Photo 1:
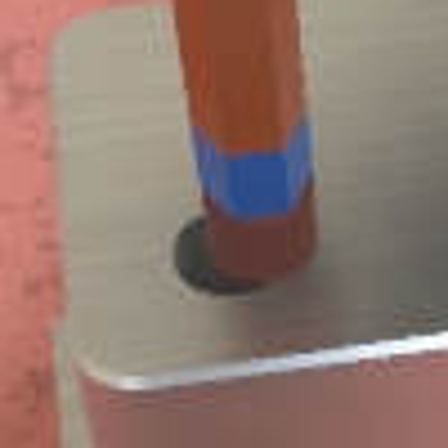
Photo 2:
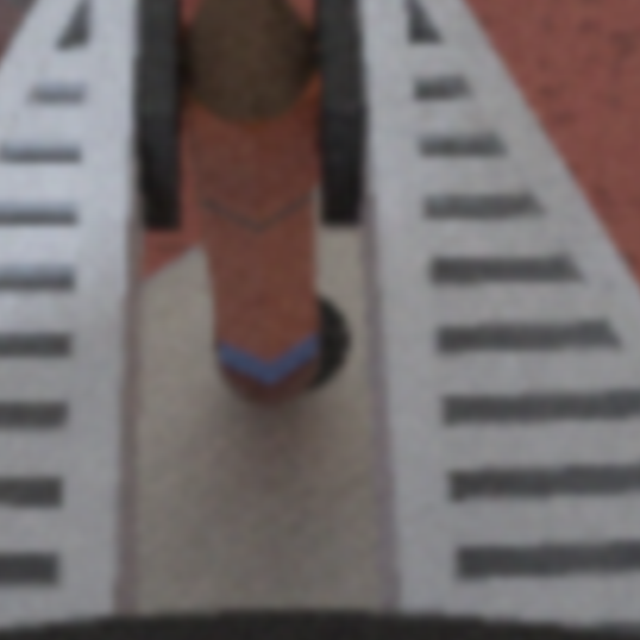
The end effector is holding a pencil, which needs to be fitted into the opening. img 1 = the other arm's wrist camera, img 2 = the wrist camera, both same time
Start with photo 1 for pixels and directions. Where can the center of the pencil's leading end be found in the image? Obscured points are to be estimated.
(264, 246)
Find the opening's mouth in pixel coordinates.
(229, 251)
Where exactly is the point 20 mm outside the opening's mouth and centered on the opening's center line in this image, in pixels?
(207, 95)
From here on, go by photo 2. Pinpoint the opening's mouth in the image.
(296, 340)
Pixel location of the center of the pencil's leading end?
(268, 357)
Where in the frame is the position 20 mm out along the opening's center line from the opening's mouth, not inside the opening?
(295, 280)
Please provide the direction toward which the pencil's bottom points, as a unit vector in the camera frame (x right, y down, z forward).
[0.01, 0.44, 0.90]
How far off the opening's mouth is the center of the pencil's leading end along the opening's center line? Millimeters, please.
0.2 mm
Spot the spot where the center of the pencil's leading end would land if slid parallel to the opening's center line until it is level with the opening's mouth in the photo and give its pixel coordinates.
(268, 357)
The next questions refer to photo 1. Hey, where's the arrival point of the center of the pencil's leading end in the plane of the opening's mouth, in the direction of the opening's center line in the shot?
(264, 247)
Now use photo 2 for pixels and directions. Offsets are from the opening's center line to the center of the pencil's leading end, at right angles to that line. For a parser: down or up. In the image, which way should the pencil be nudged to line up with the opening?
up
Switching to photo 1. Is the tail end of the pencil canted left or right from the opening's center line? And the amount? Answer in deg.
0.0°
